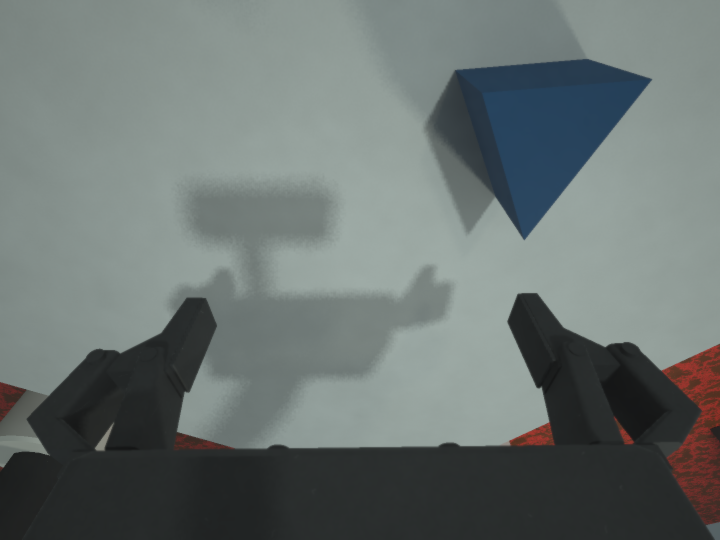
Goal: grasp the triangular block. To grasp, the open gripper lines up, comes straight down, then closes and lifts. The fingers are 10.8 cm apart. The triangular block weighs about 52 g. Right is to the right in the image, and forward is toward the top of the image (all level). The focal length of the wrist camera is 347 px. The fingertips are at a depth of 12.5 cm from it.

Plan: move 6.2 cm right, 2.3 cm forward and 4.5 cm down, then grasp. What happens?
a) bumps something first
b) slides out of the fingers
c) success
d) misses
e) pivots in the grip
c

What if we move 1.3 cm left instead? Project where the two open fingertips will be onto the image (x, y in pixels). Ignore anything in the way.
(175, 312) and (475, 308)
